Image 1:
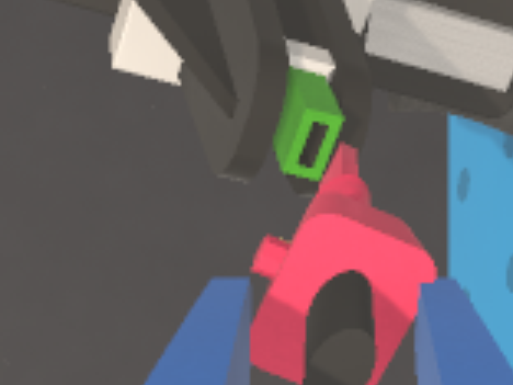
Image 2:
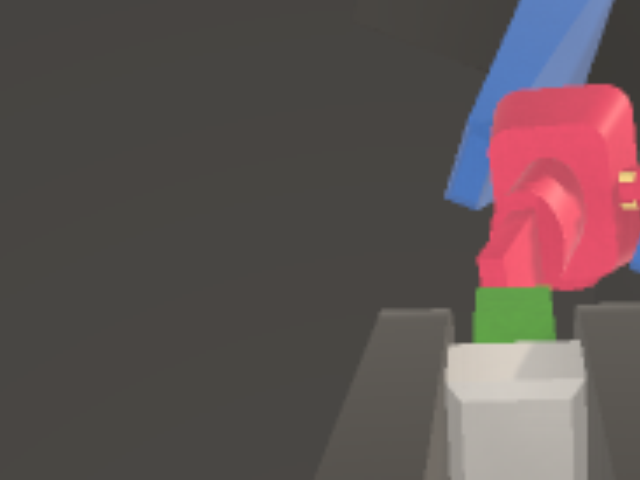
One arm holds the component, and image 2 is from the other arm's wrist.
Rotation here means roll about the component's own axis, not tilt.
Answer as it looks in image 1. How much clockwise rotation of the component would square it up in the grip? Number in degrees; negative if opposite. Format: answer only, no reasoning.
-25
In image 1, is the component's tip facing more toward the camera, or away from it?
away
